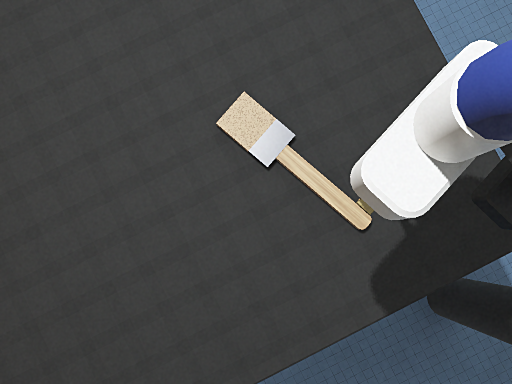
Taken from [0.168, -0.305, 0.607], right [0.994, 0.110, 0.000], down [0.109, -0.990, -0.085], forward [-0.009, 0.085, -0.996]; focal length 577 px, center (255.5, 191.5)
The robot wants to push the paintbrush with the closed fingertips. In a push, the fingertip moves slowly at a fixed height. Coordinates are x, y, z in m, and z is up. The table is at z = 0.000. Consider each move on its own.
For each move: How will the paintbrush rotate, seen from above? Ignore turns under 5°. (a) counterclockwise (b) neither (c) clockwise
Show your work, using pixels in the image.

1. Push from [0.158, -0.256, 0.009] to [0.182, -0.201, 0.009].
Center of mass: [284, 154]
Path: [251, 193] to [279, 143]
Looking along the push, its line passes 0.010 m left of the center of mass.
Pushing on the left turns it clockwise.
Answer: c

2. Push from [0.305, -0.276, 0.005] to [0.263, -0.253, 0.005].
Center of mass: [284, 154]
Path: [389, 228] to [351, 201]
The line of the push goes through the center of mass.
That leaves almost no lever to turn it.
Answer: b

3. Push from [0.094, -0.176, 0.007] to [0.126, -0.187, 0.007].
Center of mass: [284, 154]
Path: [199, 112] to [227, 125]
Looking along the push, its line passes 0.002 m left of the center of mass.
That leaves almost no lever to turn it.
Answer: b
